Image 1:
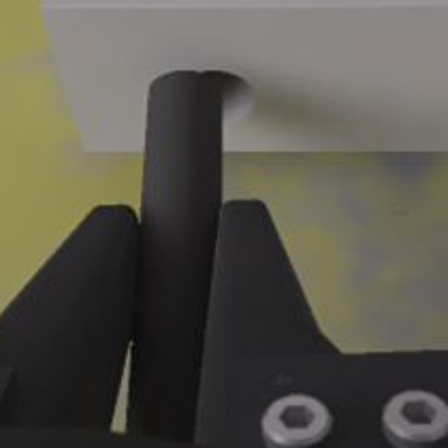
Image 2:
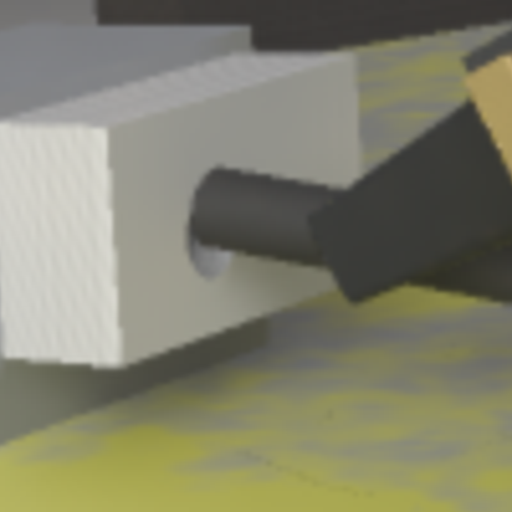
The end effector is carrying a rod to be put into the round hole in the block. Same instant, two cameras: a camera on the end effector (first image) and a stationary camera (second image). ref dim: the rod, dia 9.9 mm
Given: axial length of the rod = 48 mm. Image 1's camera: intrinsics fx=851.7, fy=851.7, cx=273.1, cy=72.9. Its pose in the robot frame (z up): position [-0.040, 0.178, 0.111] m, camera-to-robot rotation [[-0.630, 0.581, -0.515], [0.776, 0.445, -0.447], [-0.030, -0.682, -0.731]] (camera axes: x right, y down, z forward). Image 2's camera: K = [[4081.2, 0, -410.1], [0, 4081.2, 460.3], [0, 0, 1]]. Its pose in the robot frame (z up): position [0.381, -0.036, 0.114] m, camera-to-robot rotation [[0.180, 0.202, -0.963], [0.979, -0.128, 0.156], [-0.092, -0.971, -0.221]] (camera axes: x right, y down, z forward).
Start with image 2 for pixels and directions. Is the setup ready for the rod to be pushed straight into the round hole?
No. Tilt the rod's rear end 7° up in the image and 4° closer to the camera, pivoting on its tip. Move the rod 3.4 mm down in the image and 4.3 mm farther from the camera. Then guide it straight in.
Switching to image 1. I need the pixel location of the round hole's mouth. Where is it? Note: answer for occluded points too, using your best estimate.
(216, 97)
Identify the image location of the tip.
(186, 88)
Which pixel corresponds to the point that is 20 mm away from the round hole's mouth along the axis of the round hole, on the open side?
(204, 219)
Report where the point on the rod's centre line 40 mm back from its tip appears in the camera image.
(174, 398)
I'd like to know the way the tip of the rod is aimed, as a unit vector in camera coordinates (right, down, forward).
[-0.03, -0.81, 0.58]
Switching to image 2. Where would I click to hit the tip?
(208, 206)
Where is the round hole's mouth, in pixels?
(212, 234)
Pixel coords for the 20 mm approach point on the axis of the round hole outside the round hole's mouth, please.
(353, 241)
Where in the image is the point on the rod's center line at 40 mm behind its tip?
(509, 260)
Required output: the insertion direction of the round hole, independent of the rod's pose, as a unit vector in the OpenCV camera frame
[-0.74, -0.08, 0.67]
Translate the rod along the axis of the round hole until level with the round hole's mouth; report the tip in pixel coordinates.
(194, 205)
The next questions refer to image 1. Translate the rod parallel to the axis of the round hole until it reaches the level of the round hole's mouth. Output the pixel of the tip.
(187, 76)
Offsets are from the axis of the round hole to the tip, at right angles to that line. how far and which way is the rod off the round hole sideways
4.2 mm left
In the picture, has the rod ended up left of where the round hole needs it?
Yes
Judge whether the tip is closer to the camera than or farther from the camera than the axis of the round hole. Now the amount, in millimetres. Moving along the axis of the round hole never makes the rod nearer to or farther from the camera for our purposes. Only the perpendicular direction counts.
Closer, 3.6 mm
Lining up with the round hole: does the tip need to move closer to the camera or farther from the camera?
Farther
